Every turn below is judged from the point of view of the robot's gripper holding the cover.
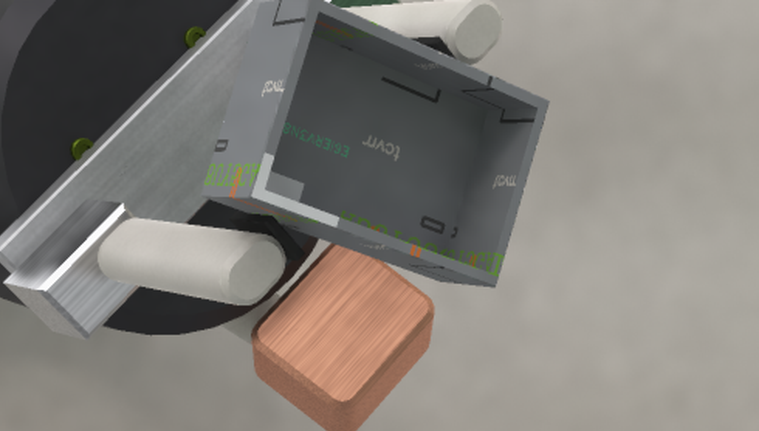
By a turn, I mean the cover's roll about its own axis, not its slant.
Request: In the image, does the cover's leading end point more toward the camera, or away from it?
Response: Toward

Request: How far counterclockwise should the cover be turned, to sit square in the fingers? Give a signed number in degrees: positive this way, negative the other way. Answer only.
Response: 27
